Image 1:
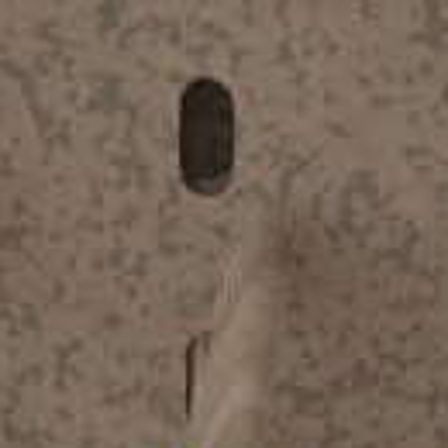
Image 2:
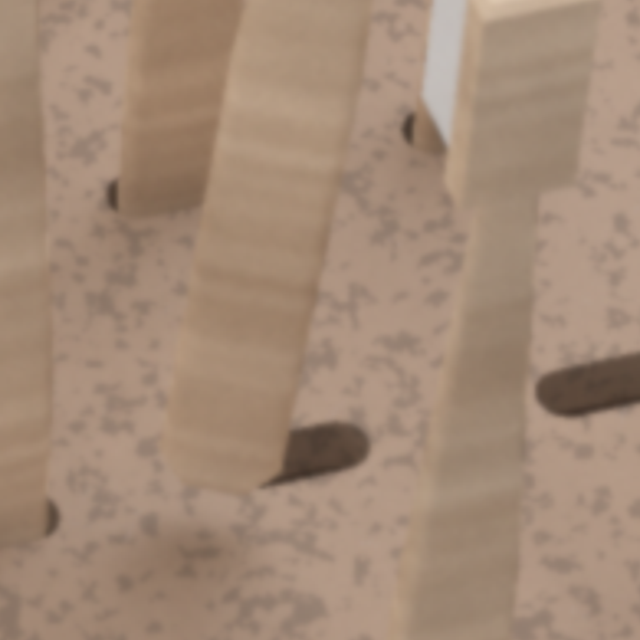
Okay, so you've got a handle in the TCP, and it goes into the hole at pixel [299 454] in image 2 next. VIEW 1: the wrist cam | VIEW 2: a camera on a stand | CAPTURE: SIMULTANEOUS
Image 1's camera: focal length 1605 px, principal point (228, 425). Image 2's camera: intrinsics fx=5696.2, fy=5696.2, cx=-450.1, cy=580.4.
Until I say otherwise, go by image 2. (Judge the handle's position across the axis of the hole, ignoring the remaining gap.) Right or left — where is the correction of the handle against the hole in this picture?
Right
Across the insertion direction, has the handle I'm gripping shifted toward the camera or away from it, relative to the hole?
It has shifted toward the camera.
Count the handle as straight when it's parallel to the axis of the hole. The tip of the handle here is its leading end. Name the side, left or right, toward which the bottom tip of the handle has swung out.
left
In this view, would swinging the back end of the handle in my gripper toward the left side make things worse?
No
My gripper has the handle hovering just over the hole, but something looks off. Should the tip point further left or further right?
Further right.
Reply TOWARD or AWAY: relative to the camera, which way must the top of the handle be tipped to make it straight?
TOWARD
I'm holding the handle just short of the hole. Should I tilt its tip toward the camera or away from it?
Away from the camera.
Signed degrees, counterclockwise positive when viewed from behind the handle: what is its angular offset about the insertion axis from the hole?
-28
